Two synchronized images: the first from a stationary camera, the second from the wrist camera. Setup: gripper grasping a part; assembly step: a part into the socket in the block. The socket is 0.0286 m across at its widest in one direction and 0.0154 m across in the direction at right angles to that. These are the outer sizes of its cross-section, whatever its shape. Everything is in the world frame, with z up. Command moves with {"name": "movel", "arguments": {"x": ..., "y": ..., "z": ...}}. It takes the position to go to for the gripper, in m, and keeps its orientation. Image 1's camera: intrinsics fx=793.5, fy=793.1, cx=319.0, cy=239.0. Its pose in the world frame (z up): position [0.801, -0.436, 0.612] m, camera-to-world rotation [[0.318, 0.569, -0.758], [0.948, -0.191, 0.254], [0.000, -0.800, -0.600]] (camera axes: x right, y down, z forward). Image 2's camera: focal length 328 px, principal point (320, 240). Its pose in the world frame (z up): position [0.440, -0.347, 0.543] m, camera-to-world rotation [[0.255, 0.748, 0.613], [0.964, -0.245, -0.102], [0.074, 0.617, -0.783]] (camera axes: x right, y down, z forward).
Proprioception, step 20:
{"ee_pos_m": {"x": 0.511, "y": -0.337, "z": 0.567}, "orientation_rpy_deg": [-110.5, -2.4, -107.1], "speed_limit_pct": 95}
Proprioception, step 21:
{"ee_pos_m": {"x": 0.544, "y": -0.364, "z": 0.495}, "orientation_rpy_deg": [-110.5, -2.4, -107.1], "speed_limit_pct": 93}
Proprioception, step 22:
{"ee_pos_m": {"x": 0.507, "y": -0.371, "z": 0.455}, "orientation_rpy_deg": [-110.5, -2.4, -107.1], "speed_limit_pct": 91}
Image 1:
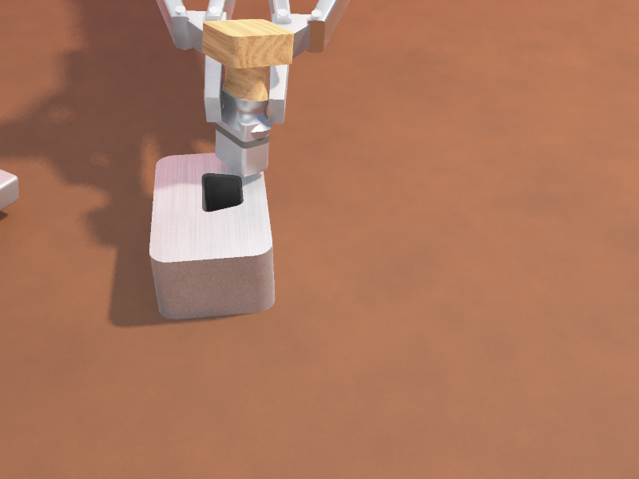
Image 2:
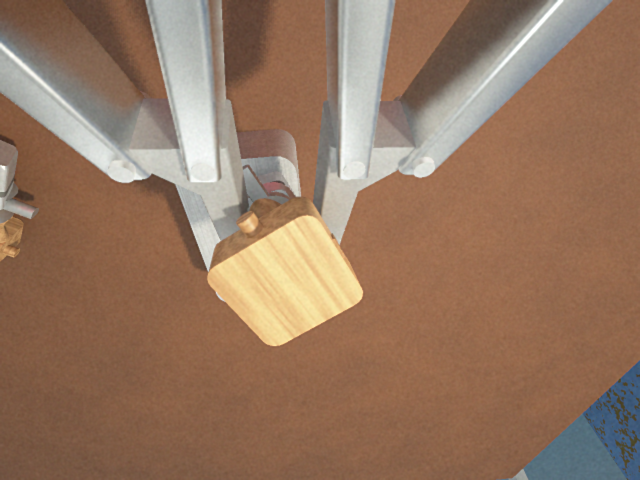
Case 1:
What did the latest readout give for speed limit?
91%
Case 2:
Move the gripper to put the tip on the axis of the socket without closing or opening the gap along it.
{"name": "movel", "arguments": {"x": 0.520, "y": -0.384, "z": 0.455}}
